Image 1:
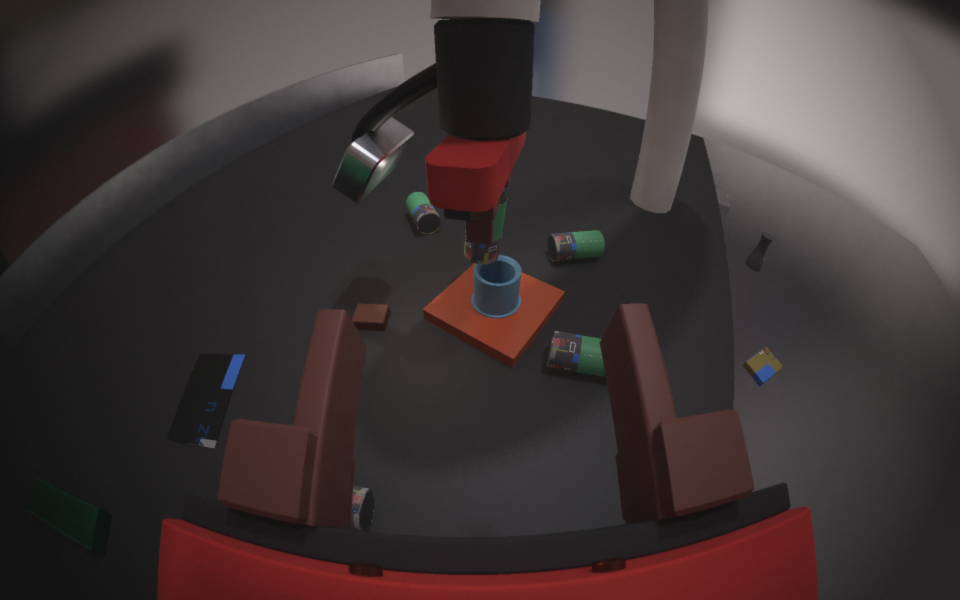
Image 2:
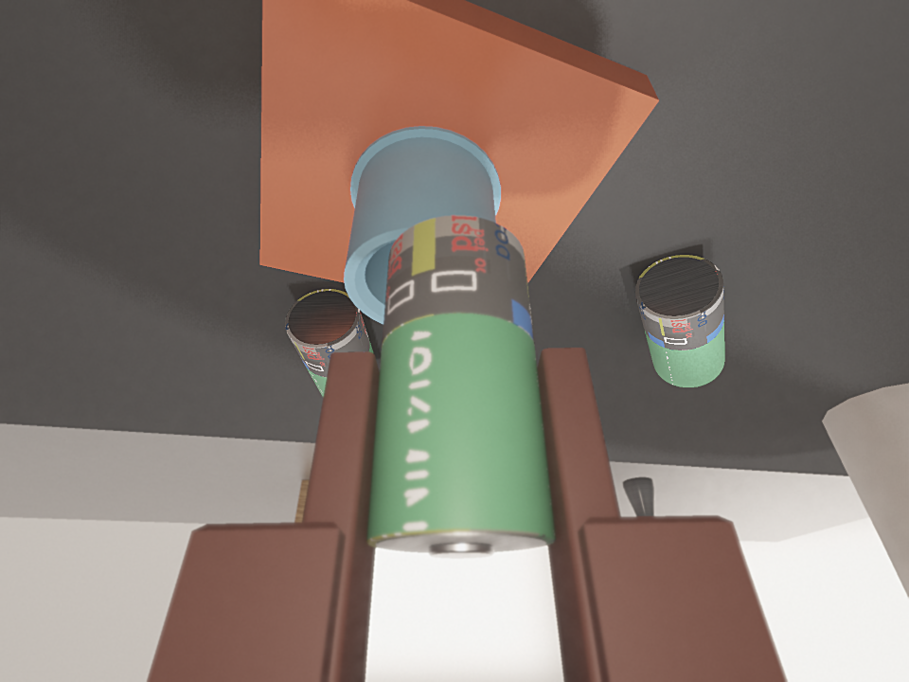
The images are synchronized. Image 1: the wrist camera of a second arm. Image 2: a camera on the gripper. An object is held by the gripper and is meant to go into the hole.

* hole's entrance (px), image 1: (497,269)
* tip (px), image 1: (481,253)
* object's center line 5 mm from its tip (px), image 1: (482,248)
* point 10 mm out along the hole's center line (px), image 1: (498,258)
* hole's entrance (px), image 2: (423,287)
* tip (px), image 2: (456,263)
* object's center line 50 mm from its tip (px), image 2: (461,545)
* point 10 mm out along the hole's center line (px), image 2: (422,322)
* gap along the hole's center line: 6 mm
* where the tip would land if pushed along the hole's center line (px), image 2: (456,239)
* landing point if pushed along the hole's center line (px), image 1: (481,260)

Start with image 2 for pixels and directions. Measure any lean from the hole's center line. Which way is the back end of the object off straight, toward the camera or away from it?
Away from the camera, by 4.8°.

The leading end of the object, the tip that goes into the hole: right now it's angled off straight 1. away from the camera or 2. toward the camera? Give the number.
2

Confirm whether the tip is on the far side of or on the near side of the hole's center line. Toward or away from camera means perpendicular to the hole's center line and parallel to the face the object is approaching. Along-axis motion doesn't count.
near side

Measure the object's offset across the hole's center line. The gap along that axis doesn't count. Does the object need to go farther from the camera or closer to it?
Farther from the camera, by 14 mm.
